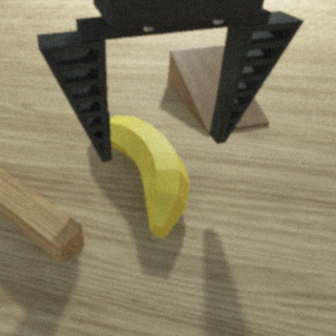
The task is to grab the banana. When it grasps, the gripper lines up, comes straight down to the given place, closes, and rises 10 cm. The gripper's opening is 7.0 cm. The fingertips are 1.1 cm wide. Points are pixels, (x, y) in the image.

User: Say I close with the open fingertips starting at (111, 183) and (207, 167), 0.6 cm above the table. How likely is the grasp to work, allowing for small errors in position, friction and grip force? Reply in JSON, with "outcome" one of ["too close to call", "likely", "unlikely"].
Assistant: {"outcome": "likely"}
